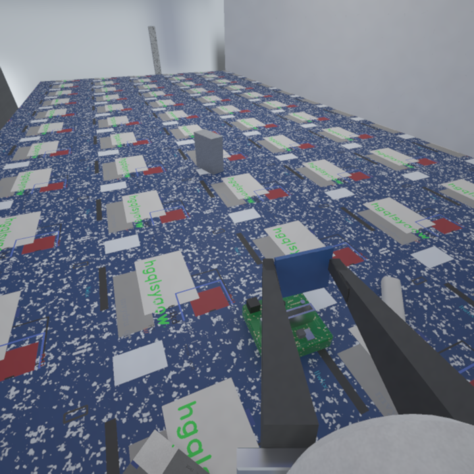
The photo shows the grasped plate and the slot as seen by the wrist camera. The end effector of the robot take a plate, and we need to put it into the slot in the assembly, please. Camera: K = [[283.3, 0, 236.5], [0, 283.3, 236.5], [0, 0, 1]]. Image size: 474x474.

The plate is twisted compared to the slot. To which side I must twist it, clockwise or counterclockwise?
Counterclockwise

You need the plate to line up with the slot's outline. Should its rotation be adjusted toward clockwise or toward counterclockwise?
It should be adjusted toward counterclockwise.

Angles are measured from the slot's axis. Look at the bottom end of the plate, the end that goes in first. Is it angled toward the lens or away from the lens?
toward

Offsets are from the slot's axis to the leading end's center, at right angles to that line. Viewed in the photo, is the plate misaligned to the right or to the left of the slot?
Right

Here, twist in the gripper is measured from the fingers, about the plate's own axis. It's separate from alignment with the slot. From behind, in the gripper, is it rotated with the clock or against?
against

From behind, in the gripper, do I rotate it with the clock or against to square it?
with

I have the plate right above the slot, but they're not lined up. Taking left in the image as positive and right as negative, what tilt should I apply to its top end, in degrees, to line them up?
-4°
